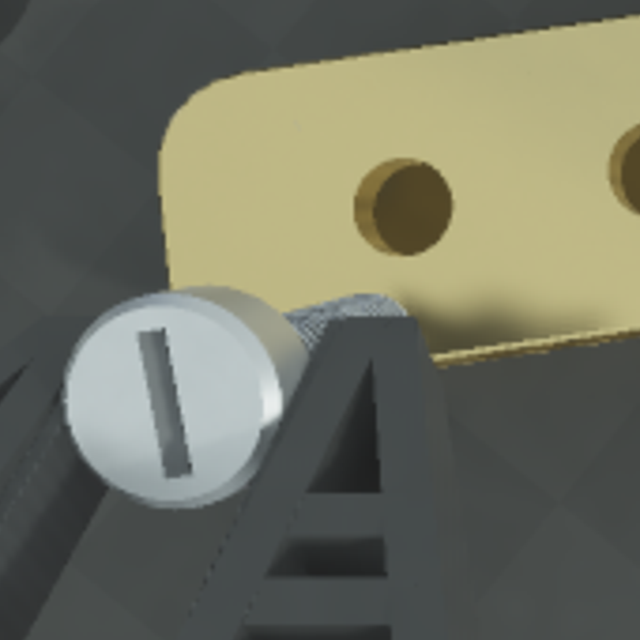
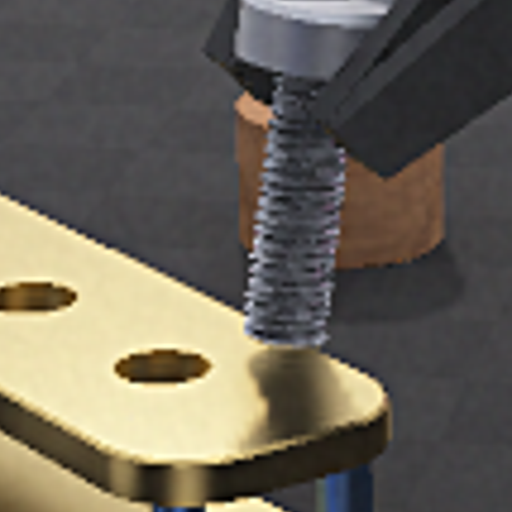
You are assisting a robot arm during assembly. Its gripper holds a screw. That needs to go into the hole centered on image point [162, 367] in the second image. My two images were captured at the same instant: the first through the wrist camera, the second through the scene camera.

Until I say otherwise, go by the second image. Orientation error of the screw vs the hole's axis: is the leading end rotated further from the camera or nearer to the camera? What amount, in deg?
nearer, 3°
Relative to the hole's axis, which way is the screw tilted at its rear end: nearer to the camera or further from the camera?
further
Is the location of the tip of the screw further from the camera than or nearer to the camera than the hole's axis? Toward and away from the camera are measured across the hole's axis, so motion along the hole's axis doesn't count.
further
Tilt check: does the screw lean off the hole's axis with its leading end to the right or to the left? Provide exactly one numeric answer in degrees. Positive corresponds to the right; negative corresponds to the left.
-8
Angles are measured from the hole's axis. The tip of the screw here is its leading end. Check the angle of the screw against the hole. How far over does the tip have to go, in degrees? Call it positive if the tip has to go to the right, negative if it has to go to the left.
+8°
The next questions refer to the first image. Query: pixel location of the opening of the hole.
(403, 207)
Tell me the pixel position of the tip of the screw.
(372, 334)
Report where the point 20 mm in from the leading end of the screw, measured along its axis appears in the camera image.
(258, 372)
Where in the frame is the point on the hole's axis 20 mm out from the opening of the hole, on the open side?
(299, 186)
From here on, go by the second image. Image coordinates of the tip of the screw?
(283, 337)
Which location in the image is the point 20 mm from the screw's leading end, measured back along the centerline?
(309, 130)
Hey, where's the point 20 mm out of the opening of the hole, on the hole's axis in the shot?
(156, 161)
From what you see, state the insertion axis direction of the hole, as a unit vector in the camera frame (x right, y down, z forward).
[0.00, 0.93, 0.36]
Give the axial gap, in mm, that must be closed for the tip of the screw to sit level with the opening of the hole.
1.5 mm
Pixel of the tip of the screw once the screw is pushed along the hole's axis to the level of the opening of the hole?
(284, 352)
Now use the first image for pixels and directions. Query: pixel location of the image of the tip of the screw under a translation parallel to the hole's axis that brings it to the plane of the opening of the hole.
(379, 334)
